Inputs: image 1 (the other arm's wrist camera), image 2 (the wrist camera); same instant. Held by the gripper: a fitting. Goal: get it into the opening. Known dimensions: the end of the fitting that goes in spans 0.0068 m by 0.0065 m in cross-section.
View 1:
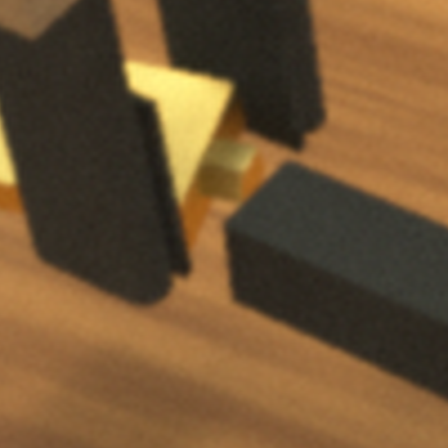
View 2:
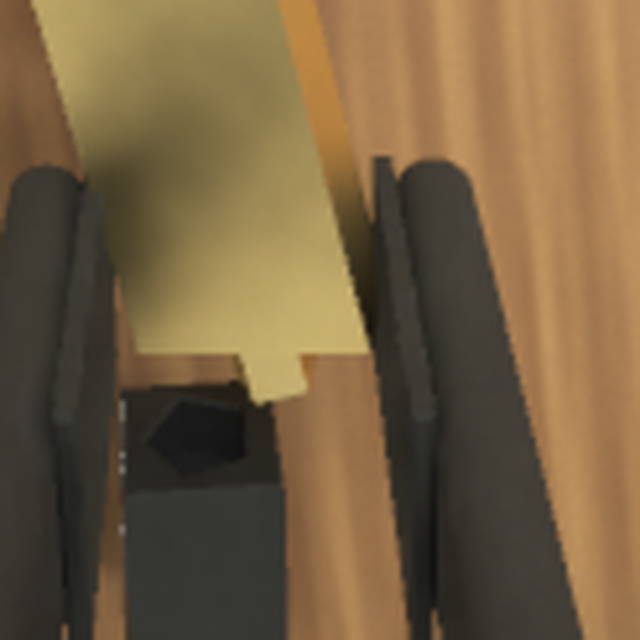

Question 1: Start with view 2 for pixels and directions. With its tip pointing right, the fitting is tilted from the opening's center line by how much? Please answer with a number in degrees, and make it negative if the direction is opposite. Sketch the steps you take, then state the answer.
Tip at (278, 372)
30 mm back along its center line: (183, 31)
If it were straight, that would be at (268, 24)
The difference has a component of 85.1 px left
At about 13.79 px/mm, that's 85.1 / 13.79 = 6.2 mm
Its back end leans asin(6.2 / 30) = 12° that way, so its tip points right
Answer: 12
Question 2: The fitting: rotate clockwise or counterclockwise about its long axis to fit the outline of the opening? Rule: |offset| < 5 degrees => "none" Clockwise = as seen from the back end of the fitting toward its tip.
Counterclockwise
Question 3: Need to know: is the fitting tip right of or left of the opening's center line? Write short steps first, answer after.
Tip at (278, 372), opening at (199, 433)
Gap along the axis ≈ 5.2 mm
Pushed straight in, it lands at (280, 428)
Its miss has a component of 81.0 px right
Scale that way ≈ 12.82 px/mm
Offset = 81.0 / 12.82 = 6.3 mm
Answer: Right
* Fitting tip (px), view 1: (253, 177)
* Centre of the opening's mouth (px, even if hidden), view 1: (257, 228)
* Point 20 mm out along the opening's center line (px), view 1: (114, 165)
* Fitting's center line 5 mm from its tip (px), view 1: (213, 168)
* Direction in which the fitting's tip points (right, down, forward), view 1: [0.93, 0.18, -0.31]
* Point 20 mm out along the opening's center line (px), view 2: (189, 211)
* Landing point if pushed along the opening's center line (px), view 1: (290, 194)
